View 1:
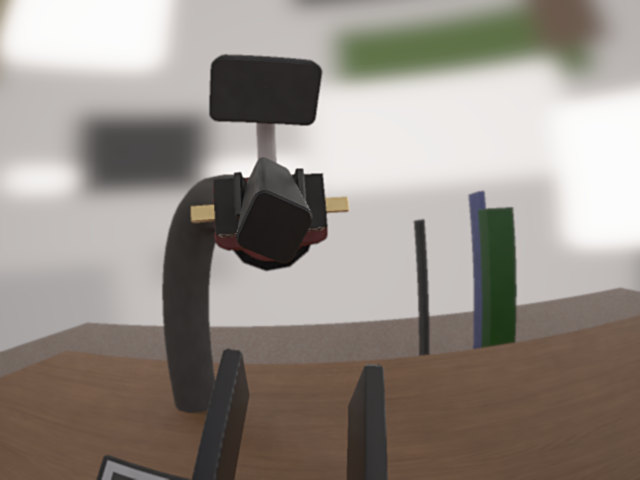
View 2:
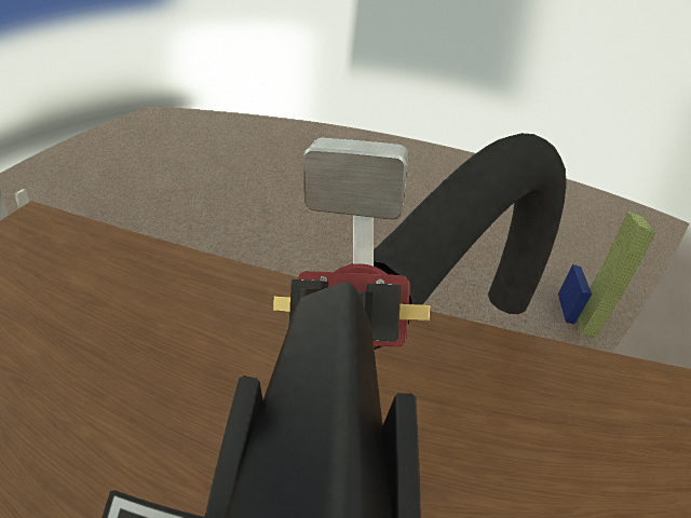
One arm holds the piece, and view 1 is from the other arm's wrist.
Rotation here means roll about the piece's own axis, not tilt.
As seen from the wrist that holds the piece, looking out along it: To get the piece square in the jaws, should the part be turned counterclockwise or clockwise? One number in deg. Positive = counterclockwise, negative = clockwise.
-28
